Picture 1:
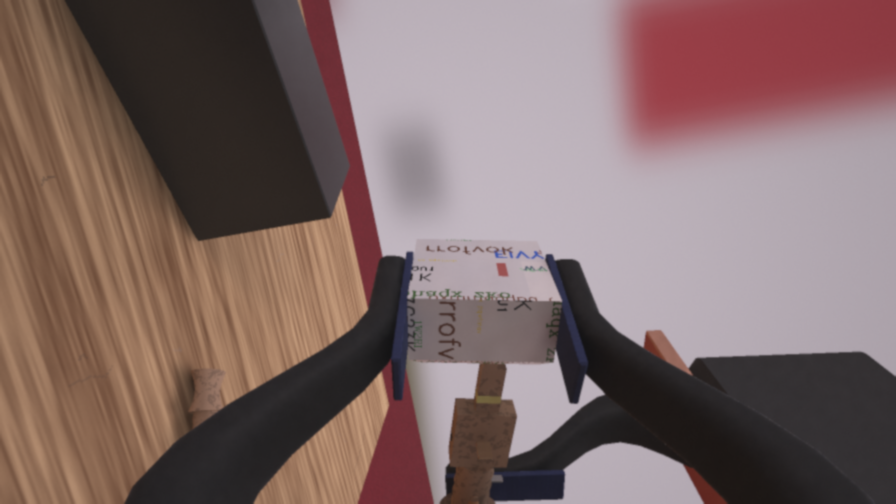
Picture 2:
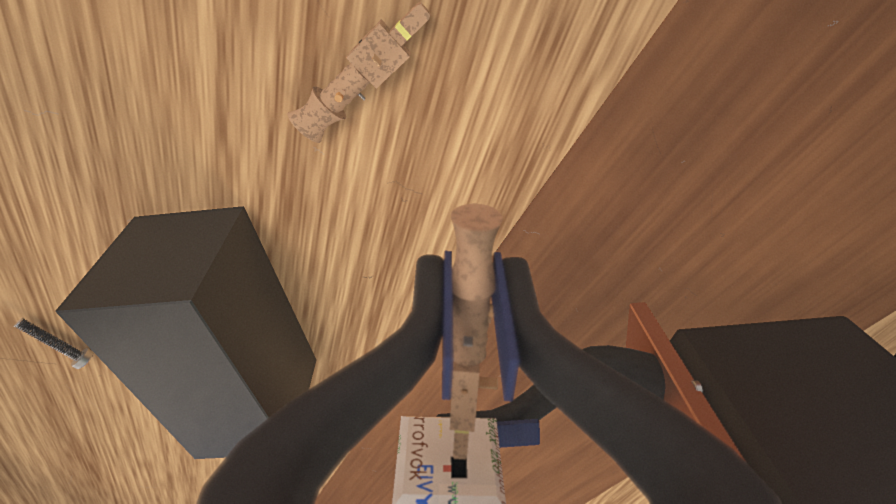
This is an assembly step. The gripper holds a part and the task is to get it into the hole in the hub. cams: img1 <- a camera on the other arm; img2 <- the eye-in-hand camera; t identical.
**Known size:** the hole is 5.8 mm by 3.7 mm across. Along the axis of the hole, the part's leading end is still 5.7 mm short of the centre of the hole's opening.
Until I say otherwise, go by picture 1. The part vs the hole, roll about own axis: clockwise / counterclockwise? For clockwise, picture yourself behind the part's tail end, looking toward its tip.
Clockwise
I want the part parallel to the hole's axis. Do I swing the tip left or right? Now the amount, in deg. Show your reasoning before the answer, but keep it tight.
Tip at [494, 359]
30 mm back along its center line: [476, 459]
If it were straight, that would be at [486, 459]
The difference has a component of 10.1 px left
At about 4.1 px/mm, that's 10.1 / 4.1 = 2.5 mm
Its tail end leans asin(2.5 / 30) = 5° that way, so its tip points right
Answer: Left, 5 deg
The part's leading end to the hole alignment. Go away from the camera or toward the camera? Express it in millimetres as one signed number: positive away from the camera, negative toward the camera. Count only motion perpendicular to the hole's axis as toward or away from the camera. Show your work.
Picture 1: tip at [494, 359], hole at [496, 338]
Picture 2: tip at [460, 451], hole at [459, 467]
Let g be the gap along the axis, d the offset away from picture 1's camera, and s the offset to the right in picture 1
s ≈ -0.1 mm
In picture 1 it looks 4.7 mm out along the axis: 0.82 g - 0.57 d = 4.7
In picture 2 it looks 0.0 mm across the axis (right is positive): -0.98 d + 0.22 s = 0.0
Solving: g = 5.7 mm, d = 0.0 mm
Answer: 0.0
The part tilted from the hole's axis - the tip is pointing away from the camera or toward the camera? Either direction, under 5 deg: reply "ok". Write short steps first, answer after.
Tip at [494, 359]
30 mm back along its center line: [476, 459]
If it were straight, that would be at [486, 459]
The difference has a component of 1.5 px toward the camera
At about 3.28 px/mm, that's 1.5 / 3.28 = 0.5 mm
Its tail end leans asin(0.5 / 30) = 1° that way, so its tip points away from the camera
Answer: ok
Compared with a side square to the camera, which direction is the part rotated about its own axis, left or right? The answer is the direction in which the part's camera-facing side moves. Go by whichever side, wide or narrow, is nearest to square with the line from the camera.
Right
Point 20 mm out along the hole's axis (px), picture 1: [490, 409]
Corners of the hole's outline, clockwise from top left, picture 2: [451, 457], [466, 457], [466, 477], [451, 477]
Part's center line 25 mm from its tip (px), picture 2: [466, 369]
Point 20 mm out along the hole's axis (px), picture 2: [463, 410]
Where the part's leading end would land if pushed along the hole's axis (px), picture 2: [459, 467]
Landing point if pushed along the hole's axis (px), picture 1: [495, 338]
